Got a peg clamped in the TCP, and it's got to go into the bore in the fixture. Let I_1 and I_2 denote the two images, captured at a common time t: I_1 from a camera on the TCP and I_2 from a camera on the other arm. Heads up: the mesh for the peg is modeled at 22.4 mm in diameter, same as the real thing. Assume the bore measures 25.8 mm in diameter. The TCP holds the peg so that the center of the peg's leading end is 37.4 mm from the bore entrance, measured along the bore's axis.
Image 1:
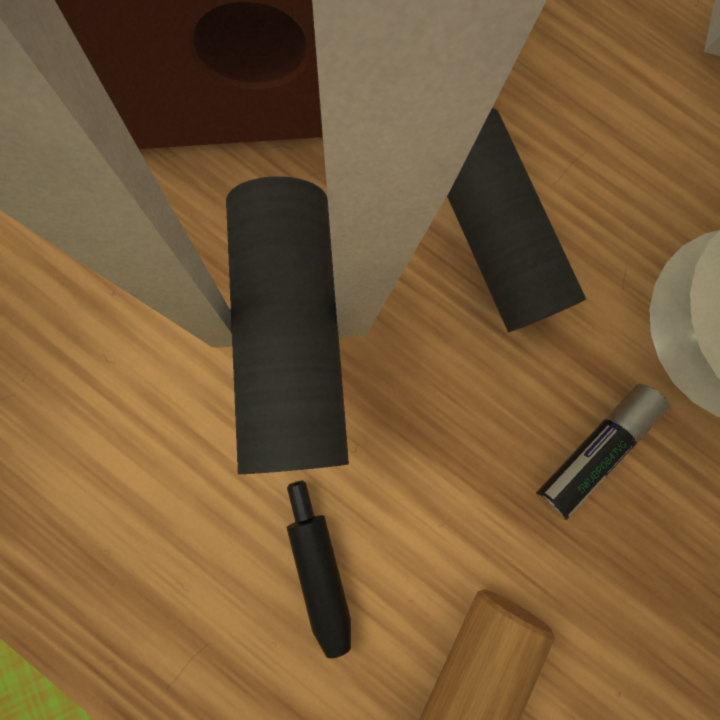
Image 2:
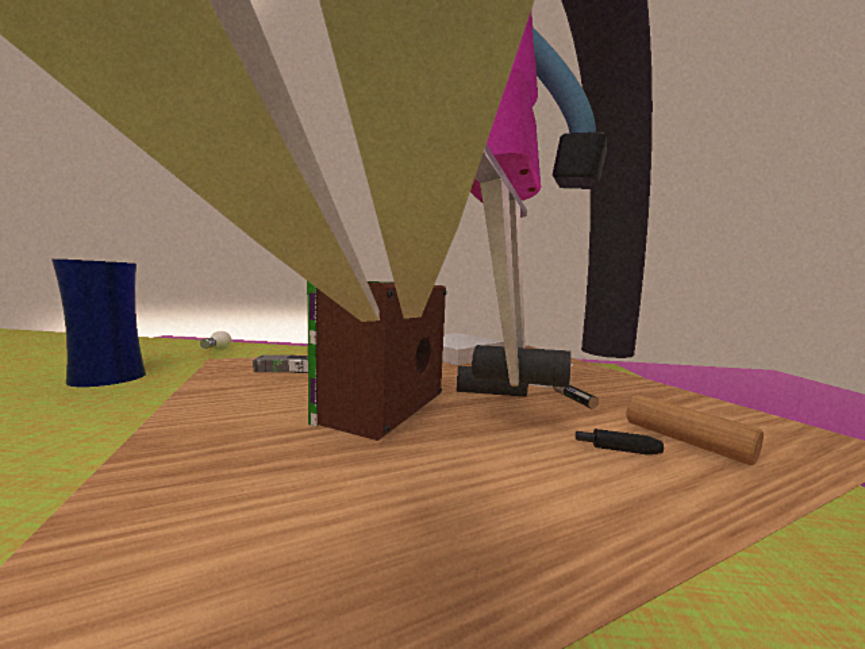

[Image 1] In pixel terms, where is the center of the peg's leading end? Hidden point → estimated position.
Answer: [277, 202]
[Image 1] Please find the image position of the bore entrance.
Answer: [251, 50]
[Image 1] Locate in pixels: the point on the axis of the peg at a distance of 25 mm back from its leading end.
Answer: [284, 310]
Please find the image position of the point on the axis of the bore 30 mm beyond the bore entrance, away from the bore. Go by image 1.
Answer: [259, 172]
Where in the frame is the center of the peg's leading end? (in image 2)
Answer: [476, 361]
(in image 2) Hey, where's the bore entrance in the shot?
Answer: [424, 355]
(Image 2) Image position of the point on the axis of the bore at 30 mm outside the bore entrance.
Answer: [464, 361]
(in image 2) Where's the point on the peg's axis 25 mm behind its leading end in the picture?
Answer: [514, 364]
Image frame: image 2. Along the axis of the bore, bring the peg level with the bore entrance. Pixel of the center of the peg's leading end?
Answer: [426, 354]
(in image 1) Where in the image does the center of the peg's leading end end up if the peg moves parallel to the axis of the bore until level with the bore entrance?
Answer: [267, 49]
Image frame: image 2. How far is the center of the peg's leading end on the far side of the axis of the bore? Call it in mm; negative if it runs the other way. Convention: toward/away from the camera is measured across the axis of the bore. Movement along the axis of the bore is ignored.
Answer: 3.5
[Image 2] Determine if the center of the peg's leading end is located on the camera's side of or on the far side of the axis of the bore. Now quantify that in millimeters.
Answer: 3.5 mm to the far side
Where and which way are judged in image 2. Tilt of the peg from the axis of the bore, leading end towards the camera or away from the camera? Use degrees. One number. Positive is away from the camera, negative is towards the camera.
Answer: 1
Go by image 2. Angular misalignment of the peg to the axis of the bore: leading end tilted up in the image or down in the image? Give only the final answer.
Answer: Down
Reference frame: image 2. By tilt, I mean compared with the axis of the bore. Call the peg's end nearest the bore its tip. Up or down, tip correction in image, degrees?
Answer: Up 3°
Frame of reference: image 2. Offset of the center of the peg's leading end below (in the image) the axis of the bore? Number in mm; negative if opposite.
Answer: -0.9
